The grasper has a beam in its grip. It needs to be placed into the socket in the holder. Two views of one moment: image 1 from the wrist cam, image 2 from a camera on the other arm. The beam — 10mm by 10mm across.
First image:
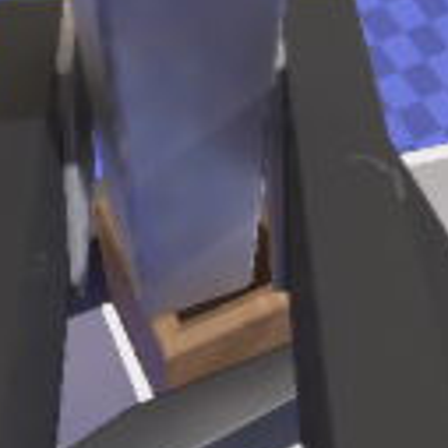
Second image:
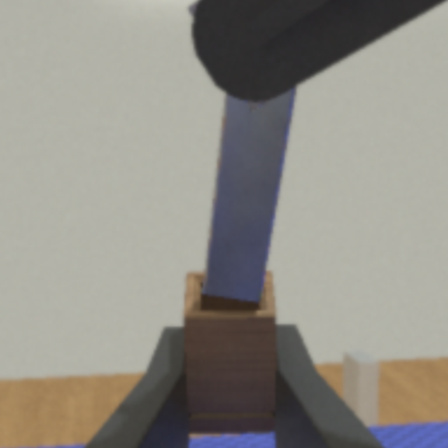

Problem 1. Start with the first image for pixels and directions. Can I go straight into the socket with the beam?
Not yet. Swing the beam's tail end 8.0° further from the camera, pivoting on its tip. Twist it 5.5° anticlockwise, as seen from its tail end. Move the beam 3 mm to the right and 2 mm further from the camera. Then guide it straight in.

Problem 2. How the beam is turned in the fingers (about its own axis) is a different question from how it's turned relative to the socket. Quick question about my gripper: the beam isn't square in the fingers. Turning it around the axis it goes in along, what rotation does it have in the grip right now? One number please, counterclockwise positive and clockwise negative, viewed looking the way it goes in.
17.7°

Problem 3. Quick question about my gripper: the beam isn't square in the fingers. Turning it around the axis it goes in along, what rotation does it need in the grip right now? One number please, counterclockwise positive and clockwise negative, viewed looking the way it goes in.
-17.7°

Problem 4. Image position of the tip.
(181,249)

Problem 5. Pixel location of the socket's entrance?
(209,243)

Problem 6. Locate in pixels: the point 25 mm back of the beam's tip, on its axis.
(177,174)

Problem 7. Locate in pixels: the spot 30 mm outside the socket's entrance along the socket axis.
(205,100)

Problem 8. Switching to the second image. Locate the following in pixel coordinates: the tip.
(233,282)

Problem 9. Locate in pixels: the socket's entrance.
(229,292)

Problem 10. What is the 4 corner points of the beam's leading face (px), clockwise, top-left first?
(208,263), (264,271), (260,302), (201,293)

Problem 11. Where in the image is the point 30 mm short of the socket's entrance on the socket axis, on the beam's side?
(226,126)

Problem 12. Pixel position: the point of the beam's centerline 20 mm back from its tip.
(249,175)

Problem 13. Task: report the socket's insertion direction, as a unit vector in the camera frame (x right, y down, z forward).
[0.02, 0.83, 0.56]

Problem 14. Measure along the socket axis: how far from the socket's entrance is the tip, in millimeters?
4 mm

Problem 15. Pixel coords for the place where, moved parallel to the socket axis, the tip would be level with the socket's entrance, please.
(234,300)

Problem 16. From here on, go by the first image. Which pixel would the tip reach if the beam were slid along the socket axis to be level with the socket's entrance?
(182,264)

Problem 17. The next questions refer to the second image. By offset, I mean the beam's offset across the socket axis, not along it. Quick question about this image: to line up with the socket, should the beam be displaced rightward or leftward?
It should be displaced leftward.

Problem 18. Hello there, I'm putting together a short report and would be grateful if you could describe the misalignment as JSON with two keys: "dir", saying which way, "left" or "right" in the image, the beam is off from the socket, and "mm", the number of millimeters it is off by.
{"dir": "right", "mm": 1}
